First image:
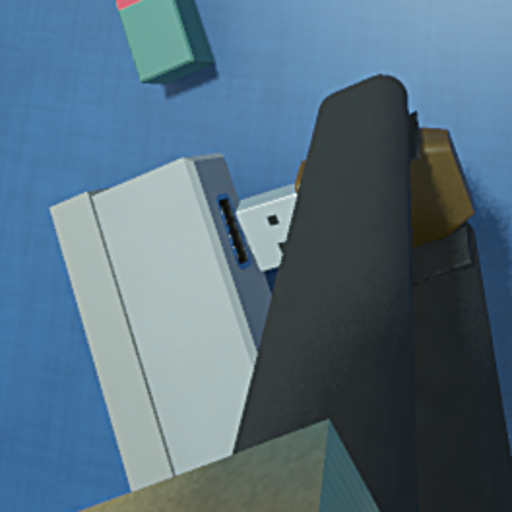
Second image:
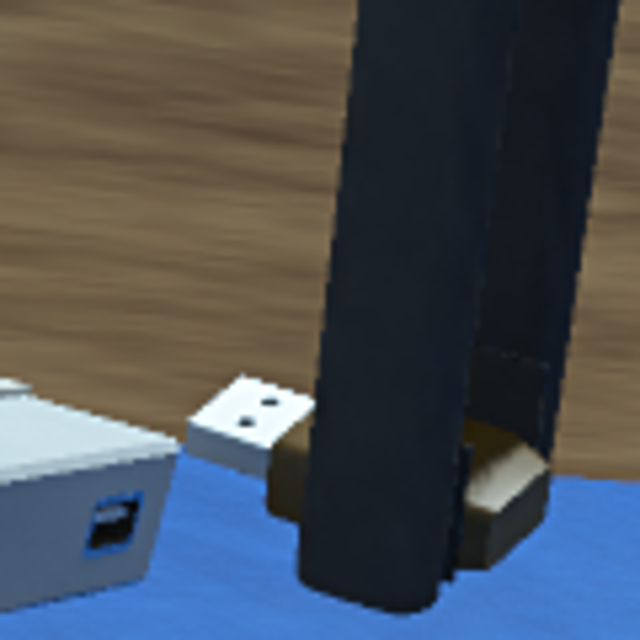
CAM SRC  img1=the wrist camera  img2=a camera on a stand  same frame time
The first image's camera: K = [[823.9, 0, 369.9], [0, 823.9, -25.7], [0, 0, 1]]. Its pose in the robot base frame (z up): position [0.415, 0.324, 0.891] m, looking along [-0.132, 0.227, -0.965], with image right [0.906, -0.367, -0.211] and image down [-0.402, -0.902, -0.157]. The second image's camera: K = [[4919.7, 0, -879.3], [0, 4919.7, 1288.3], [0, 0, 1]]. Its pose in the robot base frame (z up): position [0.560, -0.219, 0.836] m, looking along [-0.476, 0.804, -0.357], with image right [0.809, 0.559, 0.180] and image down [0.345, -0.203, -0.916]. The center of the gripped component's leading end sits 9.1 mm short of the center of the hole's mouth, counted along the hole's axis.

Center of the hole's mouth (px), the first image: (233, 230)
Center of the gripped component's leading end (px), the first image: (250, 235)
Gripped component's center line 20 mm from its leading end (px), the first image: (357, 202)
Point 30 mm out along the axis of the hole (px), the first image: (373, 173)
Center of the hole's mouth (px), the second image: (113, 524)
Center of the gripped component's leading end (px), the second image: (213, 414)
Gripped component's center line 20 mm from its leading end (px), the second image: (368, 467)
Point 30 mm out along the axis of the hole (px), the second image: (352, 595)
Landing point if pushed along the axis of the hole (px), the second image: (140, 394)
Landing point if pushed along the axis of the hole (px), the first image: (204, 254)
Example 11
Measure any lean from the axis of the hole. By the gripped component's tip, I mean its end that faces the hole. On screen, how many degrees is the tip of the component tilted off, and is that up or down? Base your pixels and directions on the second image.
3°, up
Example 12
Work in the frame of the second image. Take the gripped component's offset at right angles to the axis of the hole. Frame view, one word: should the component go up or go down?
down
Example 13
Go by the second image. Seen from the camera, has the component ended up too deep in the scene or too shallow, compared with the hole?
Too shallow
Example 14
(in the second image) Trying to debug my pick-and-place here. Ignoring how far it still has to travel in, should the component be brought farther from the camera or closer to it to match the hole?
Farther
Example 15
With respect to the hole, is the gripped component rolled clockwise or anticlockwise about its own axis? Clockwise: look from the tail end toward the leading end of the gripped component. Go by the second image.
Anticlockwise
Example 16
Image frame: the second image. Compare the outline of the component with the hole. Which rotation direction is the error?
Counterclockwise
